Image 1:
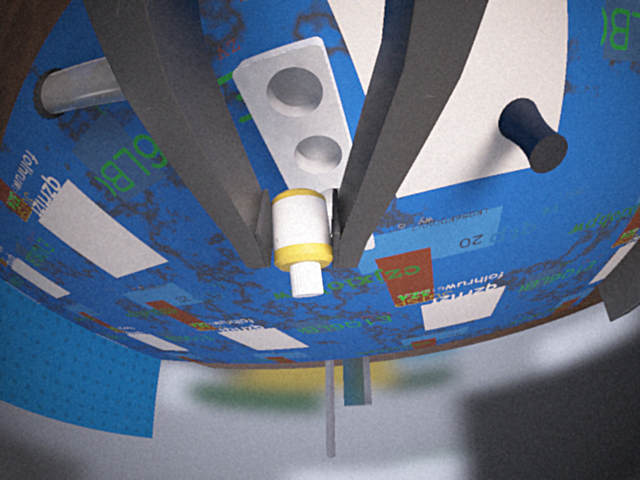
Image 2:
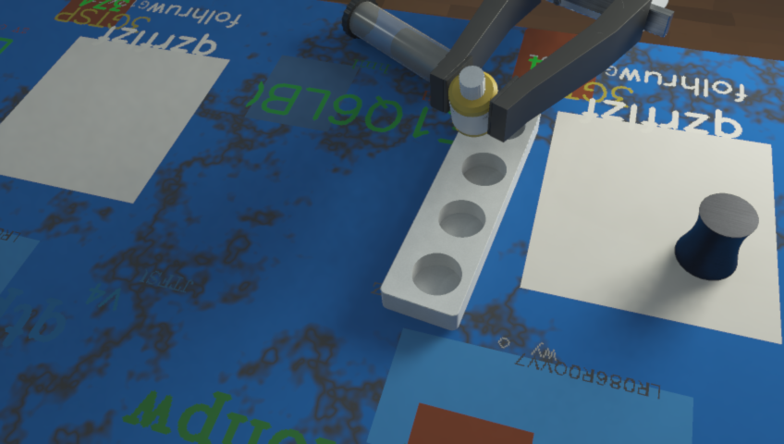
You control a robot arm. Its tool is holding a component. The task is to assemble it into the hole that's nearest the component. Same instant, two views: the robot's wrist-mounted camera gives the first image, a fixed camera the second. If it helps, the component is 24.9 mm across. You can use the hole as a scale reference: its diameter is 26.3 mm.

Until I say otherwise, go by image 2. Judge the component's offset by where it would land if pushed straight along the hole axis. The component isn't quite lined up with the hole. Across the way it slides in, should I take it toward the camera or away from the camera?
toward

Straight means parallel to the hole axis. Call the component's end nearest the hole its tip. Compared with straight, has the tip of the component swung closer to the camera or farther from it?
farther

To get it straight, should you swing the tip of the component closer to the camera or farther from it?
closer

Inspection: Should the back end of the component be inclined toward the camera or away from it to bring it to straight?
The back end should be inclined 18° away from the camera.

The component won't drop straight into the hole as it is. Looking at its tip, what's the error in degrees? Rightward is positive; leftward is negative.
+3°

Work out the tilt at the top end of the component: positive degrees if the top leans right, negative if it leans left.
-3°

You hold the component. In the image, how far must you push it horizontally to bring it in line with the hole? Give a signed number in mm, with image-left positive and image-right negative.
-7.0 mm

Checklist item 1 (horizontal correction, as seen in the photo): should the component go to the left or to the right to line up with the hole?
Right
